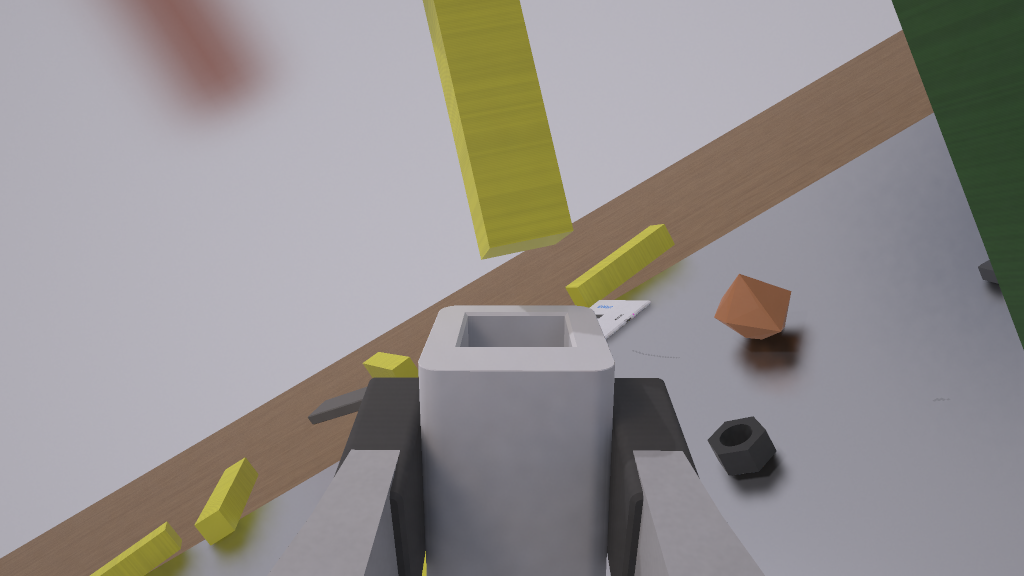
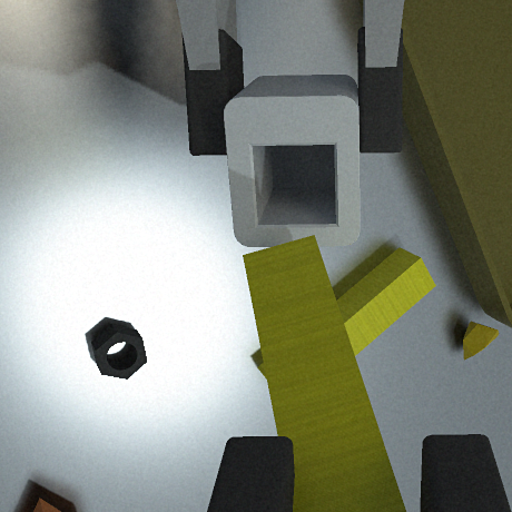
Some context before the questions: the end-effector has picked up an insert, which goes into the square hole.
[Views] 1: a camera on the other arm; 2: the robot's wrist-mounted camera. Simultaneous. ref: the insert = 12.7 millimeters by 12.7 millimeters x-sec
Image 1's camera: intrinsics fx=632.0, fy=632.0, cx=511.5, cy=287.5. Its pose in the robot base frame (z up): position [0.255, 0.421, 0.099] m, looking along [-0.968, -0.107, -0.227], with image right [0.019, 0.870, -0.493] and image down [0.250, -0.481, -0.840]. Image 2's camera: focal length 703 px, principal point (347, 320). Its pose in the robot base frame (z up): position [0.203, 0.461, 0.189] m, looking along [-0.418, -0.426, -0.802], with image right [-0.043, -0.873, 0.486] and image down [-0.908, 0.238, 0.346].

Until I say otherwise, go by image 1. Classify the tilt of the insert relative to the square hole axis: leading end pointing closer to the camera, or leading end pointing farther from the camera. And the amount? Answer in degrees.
18° closer
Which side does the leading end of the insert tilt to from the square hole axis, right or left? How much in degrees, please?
13° right
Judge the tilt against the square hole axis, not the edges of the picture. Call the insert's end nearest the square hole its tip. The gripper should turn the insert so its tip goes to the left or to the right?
So the tip goes to the left.
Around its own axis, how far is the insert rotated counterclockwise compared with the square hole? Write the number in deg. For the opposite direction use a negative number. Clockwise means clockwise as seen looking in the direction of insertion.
+11
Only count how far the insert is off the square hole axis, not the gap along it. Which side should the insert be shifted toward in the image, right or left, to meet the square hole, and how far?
Left, 1.2 mm
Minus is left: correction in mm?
-1.2 mm
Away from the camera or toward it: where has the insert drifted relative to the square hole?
Away from it
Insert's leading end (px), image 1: (524, 246)
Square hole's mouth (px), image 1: (516, 328)
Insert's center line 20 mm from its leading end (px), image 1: (496, 122)
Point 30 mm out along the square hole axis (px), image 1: (516, 101)
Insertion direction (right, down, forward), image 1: [0.00, 0.97, 0.25]
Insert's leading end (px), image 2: (287, 272)
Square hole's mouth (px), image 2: (294, 186)
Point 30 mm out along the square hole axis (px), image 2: (279, 238)
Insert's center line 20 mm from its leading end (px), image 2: (307, 350)
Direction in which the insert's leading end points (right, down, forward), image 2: [-0.22, -0.65, 0.72]
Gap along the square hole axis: 0.90 cm
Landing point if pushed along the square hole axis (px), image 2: (291, 255)
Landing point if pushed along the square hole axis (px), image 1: (524, 302)
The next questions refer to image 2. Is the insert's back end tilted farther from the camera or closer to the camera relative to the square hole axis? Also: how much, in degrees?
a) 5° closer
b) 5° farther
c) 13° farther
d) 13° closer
c
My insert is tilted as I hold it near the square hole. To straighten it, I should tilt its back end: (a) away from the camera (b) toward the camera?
b
